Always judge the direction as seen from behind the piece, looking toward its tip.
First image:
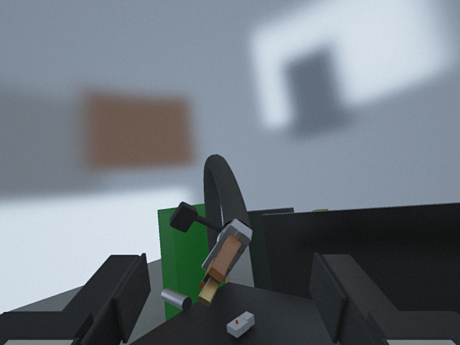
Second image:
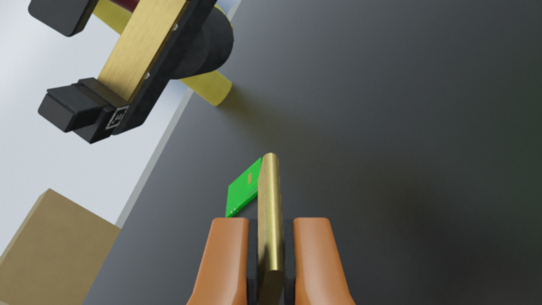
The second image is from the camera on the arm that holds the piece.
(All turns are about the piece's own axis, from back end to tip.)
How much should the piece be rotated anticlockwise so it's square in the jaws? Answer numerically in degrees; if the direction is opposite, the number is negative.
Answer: 10.1
